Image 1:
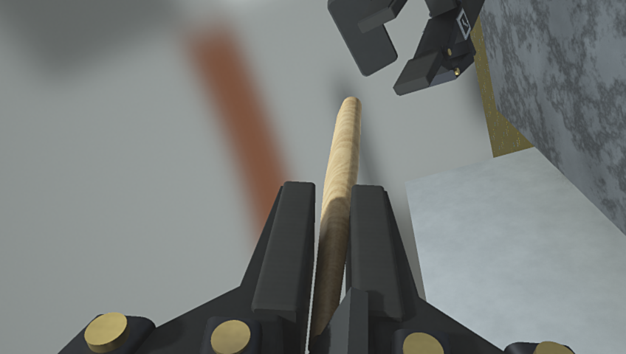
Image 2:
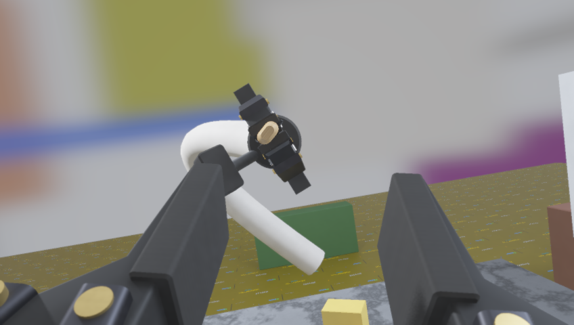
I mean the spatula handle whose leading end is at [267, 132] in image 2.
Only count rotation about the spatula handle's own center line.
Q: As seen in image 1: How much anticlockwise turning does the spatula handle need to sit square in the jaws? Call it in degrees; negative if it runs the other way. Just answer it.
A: 20
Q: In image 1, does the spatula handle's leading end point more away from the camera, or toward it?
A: away
